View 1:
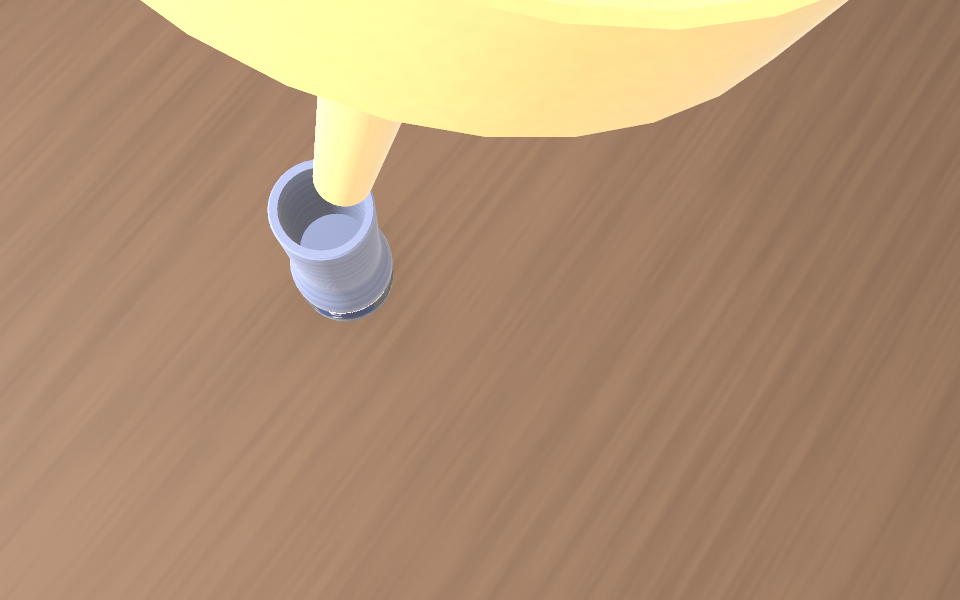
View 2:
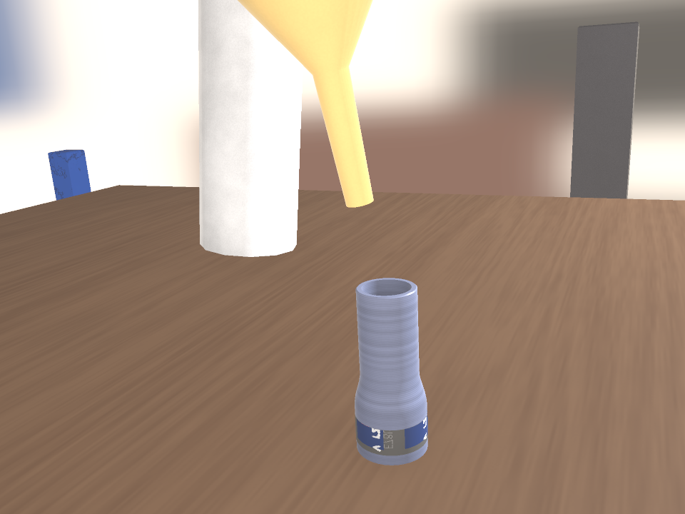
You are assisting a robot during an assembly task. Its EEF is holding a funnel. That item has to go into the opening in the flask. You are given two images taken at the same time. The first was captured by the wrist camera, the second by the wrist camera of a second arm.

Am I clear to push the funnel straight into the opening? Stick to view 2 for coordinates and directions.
Not yet. Tilt the funnel's top 9.4 degrees right and 3.5 degrees away from the camera, pivoting on its lower end. Move the funnel 8 mm right and 3 mm towards the camera. Then guide it straight in.

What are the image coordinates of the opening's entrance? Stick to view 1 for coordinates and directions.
(321, 208)

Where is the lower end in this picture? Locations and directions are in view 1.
(343, 178)

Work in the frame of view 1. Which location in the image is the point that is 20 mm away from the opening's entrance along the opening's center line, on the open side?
(308, 173)

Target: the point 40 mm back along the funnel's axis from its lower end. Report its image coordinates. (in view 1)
(375, 47)

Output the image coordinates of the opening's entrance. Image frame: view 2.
(386, 287)

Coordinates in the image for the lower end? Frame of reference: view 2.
(359, 202)

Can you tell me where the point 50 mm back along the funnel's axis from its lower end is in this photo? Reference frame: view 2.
(327, 56)

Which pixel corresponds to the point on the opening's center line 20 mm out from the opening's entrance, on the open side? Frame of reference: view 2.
(384, 232)

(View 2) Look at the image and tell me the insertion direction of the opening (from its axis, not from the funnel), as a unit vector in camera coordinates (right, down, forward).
[0.05, 0.96, 0.28]

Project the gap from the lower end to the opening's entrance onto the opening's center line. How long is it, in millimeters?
31 mm

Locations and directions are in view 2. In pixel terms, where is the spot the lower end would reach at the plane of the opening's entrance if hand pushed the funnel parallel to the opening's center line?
(363, 285)

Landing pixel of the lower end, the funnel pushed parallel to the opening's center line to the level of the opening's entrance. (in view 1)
(356, 230)

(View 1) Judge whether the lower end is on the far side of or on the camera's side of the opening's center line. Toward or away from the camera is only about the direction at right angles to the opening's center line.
Camera's side

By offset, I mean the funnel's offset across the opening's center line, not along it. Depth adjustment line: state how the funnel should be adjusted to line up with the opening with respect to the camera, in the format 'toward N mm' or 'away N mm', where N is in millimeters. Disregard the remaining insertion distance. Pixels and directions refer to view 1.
away 7 mm

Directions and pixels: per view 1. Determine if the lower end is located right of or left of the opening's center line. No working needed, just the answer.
Right

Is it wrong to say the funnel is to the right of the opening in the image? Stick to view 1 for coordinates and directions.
No
